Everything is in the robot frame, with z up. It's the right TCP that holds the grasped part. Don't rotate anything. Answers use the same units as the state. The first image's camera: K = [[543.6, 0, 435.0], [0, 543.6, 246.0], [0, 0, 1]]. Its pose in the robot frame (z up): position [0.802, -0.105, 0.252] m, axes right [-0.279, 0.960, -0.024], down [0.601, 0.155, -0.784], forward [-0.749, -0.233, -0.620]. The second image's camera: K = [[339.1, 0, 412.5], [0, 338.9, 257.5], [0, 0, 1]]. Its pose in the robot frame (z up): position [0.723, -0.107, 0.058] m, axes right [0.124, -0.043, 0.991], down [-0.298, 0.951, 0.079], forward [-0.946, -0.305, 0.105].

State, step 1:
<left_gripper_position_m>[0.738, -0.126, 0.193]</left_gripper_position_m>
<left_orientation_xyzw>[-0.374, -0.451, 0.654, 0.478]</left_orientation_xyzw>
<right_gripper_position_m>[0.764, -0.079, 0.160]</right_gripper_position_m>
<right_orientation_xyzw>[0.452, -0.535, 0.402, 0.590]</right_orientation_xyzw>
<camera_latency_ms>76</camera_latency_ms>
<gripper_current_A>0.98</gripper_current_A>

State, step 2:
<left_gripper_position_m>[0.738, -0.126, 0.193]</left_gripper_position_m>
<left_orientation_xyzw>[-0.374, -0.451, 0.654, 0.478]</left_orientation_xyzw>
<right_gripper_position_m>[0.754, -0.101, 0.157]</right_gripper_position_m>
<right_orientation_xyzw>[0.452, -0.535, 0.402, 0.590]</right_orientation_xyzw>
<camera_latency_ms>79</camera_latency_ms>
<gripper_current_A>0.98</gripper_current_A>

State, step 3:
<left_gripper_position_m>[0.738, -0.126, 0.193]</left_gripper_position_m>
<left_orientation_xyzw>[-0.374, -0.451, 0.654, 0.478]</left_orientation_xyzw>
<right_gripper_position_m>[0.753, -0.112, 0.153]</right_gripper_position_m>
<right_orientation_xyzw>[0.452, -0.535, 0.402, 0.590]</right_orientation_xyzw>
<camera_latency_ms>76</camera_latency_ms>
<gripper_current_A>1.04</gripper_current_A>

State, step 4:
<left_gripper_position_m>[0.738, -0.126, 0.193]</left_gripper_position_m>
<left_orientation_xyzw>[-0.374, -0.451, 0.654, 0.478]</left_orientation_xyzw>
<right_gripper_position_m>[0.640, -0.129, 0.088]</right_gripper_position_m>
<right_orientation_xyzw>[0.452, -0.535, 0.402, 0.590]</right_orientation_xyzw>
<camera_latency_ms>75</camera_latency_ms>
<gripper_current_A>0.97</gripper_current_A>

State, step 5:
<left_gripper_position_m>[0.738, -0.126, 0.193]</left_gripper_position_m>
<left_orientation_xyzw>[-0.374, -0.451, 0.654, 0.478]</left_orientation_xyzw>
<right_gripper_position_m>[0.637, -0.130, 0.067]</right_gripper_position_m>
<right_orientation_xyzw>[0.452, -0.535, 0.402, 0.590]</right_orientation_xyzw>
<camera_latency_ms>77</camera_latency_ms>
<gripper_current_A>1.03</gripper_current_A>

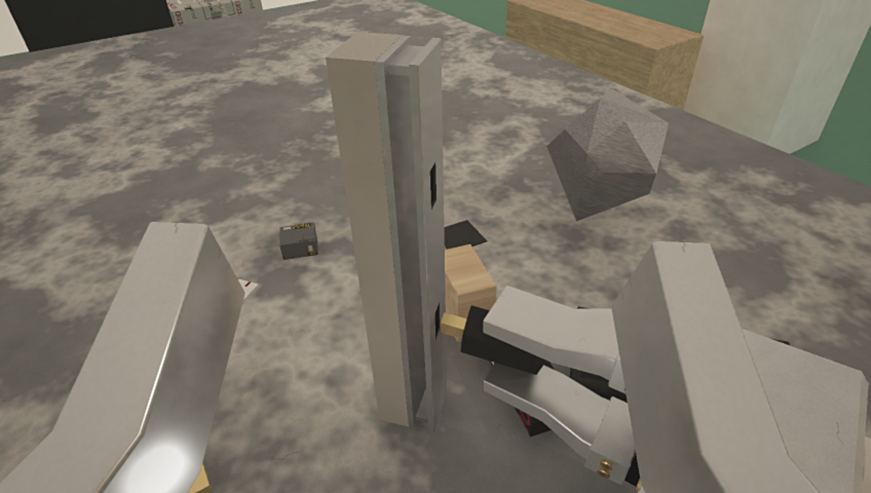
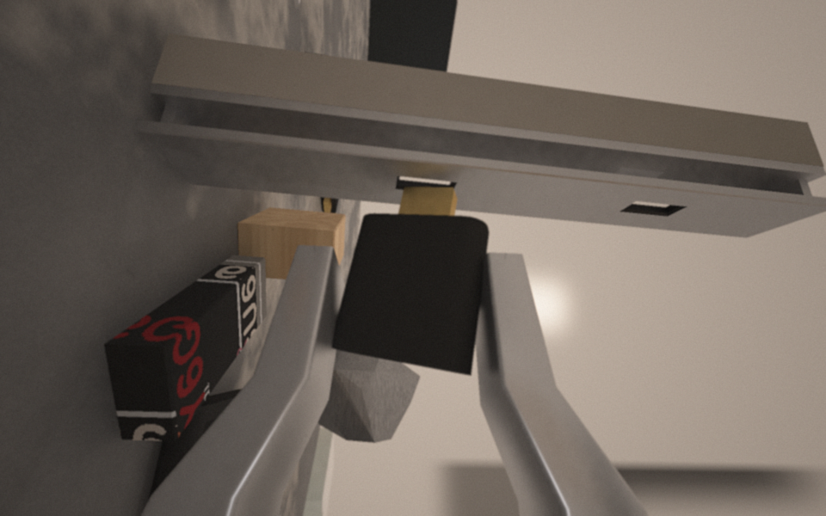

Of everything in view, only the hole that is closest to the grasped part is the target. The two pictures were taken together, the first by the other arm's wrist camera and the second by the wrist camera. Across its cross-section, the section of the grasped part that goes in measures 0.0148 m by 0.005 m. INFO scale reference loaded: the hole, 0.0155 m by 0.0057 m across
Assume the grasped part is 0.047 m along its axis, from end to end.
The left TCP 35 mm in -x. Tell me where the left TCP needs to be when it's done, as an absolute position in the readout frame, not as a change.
[0.703, -0.126, 0.193]
